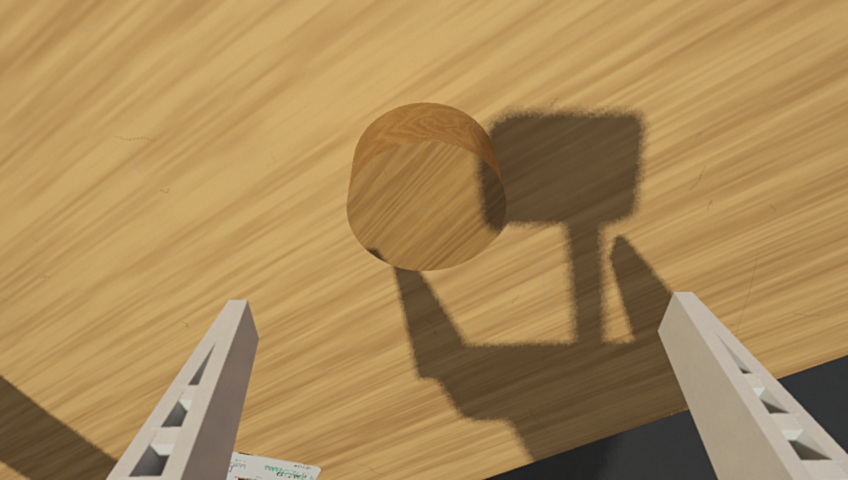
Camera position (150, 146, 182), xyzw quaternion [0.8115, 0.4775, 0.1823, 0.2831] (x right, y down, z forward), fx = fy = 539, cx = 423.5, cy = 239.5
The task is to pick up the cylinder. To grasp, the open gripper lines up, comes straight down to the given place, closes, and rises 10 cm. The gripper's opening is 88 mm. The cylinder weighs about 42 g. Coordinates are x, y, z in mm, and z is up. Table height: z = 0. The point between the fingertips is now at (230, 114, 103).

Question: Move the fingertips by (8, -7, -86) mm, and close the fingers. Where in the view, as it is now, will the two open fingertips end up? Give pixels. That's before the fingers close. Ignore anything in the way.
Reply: (307, 152) and (559, 149)

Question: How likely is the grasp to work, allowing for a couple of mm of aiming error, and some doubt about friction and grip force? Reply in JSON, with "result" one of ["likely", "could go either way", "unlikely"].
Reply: {"result": "could go either way"}
